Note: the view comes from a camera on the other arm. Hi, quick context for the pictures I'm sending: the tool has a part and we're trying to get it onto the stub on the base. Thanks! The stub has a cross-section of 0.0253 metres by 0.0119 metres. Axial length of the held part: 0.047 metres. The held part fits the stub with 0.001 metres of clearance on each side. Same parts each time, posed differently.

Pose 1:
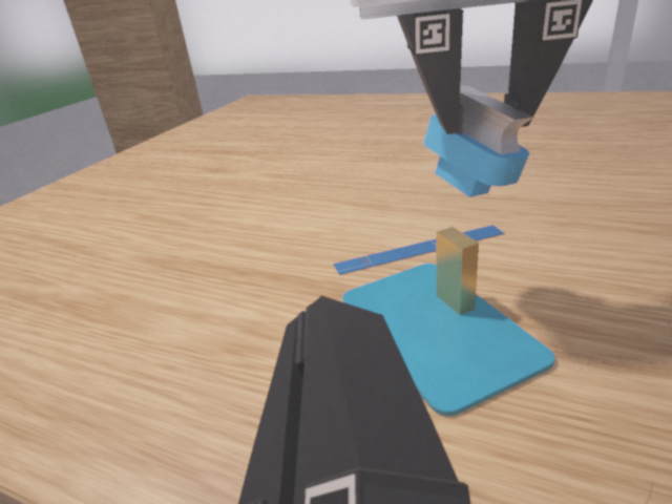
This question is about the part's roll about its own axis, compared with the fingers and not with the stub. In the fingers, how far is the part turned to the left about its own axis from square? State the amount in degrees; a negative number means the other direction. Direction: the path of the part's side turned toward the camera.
-31

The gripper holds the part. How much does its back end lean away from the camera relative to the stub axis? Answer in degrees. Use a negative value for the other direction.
-2

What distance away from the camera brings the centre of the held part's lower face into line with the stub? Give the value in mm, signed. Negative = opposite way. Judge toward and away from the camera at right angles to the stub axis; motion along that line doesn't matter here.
-2.2

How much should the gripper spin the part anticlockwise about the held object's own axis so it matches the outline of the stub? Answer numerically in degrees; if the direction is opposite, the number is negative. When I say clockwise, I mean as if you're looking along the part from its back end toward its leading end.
-8
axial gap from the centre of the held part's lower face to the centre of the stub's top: 34.1 mm

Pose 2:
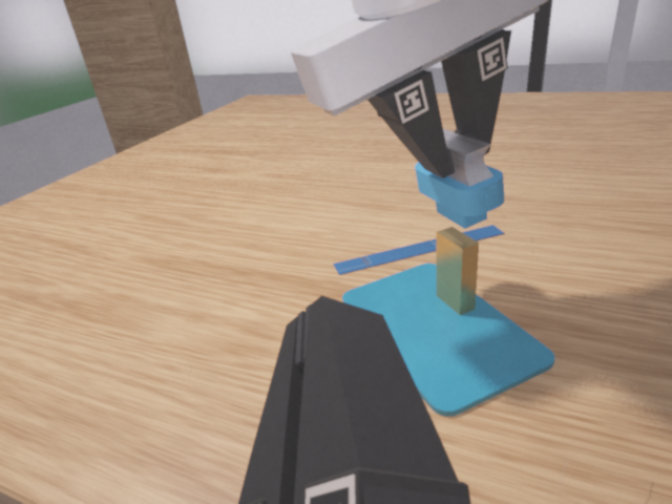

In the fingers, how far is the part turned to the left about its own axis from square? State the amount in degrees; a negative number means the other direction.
1

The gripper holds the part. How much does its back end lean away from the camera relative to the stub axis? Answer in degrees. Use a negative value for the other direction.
-3

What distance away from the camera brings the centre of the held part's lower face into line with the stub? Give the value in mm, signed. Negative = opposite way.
-3.9

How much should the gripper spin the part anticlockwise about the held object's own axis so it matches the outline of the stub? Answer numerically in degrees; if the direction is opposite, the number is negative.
3
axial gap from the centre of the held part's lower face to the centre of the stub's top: 12.7 mm

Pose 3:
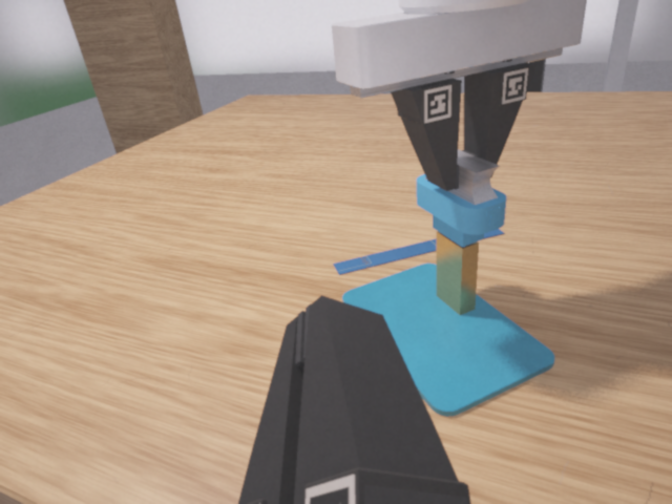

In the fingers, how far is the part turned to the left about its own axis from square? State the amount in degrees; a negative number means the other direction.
0

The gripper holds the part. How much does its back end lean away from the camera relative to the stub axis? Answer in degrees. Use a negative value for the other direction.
0

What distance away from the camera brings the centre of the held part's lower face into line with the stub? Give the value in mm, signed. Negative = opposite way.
0.0

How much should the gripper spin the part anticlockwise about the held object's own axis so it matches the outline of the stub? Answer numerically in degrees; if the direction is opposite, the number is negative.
0
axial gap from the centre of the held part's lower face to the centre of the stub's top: 2.7 mm

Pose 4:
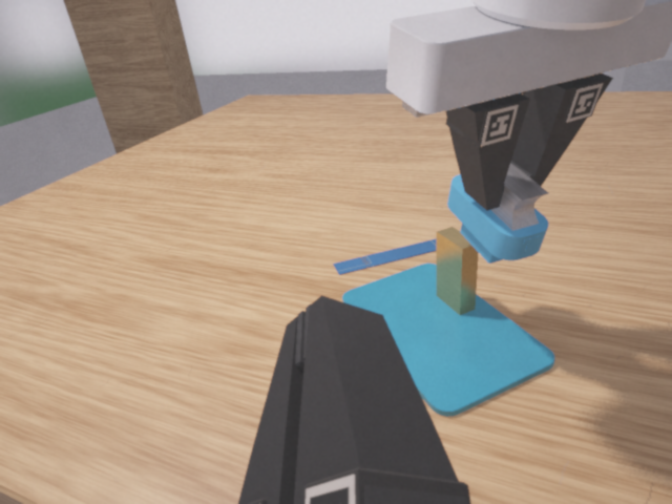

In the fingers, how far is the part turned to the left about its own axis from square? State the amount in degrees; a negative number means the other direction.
5

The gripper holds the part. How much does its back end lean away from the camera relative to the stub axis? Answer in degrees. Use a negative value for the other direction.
-10

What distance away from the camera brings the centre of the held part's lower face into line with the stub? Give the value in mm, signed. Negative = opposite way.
15.9

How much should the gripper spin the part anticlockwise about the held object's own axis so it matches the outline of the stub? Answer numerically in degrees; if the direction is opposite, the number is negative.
5
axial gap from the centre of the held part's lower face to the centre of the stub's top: 5.2 mm

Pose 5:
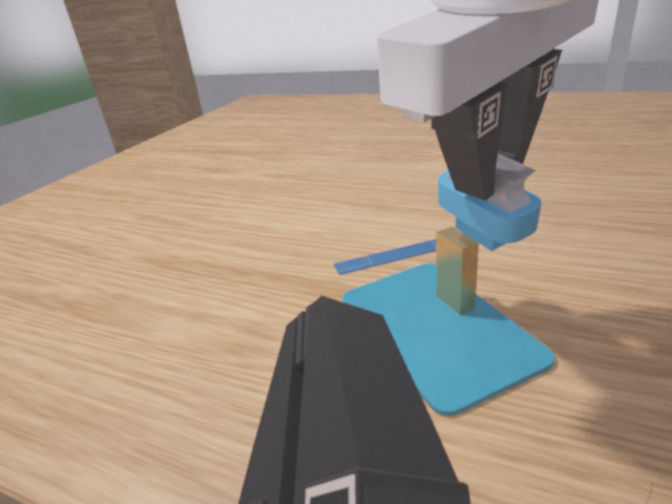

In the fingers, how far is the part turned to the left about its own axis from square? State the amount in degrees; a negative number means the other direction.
14

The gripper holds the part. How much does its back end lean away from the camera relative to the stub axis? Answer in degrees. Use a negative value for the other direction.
-8

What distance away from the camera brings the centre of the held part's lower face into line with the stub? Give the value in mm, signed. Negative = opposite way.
9.4

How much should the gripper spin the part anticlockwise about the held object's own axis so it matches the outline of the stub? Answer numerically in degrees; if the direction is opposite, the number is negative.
-5
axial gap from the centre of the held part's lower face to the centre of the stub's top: 8.0 mm

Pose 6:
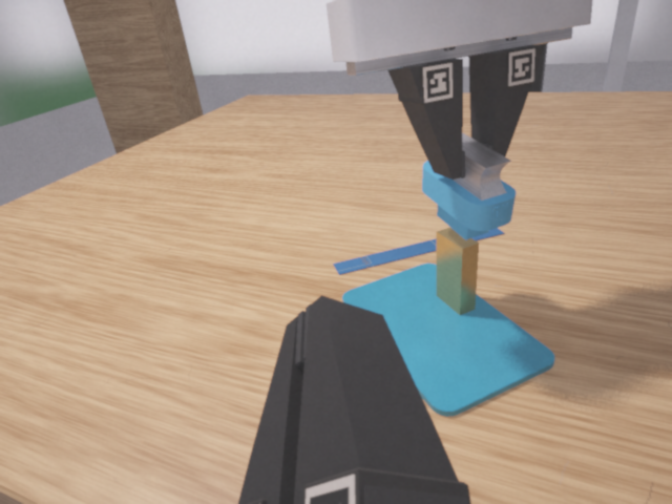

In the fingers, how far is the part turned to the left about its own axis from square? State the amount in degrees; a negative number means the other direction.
0

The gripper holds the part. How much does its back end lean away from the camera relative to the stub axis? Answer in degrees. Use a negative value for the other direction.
-6

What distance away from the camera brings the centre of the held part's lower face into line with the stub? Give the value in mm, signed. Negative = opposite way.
6.1

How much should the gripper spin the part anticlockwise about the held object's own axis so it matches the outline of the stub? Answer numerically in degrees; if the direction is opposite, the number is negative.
3
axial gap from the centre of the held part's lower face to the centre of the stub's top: 12.4 mm

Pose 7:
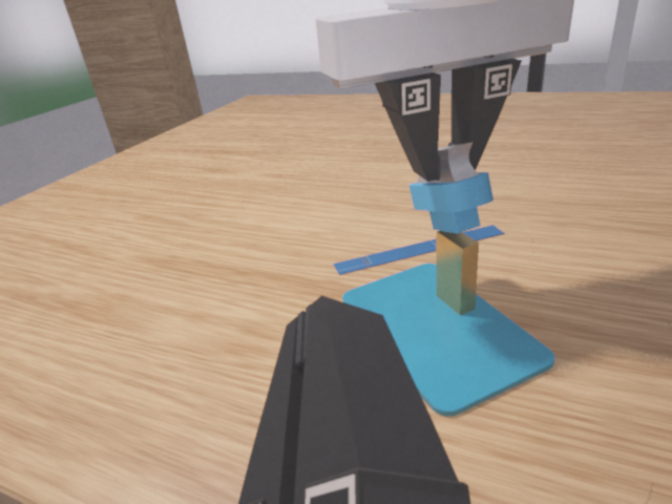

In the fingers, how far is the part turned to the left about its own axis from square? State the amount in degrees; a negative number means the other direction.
-1

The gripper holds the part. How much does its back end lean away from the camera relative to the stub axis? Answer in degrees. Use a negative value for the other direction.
16

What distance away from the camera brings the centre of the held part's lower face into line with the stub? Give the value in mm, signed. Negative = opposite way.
0.3

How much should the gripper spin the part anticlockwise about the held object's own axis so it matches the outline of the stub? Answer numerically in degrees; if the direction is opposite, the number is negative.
5
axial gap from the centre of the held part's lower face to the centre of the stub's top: 6.5 mm

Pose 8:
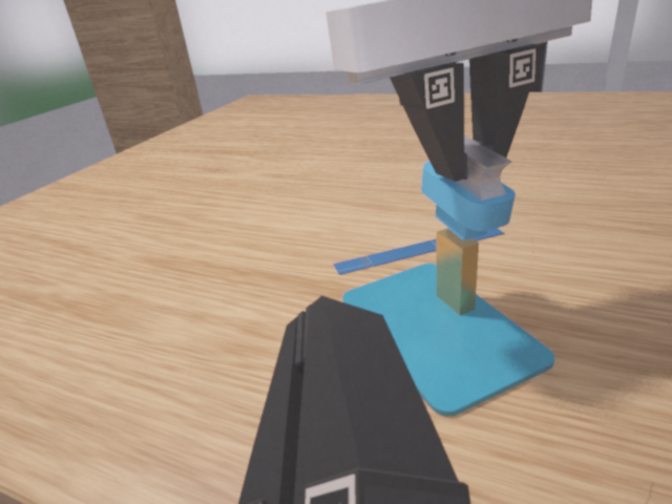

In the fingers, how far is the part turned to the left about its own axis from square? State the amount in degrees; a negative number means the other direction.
1

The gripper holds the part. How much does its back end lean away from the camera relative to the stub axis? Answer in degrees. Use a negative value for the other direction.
-3

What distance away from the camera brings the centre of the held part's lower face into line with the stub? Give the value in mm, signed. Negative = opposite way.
6.2

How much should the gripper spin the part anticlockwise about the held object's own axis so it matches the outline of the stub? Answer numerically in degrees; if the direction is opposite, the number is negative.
2
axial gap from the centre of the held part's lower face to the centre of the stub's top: 11.4 mm
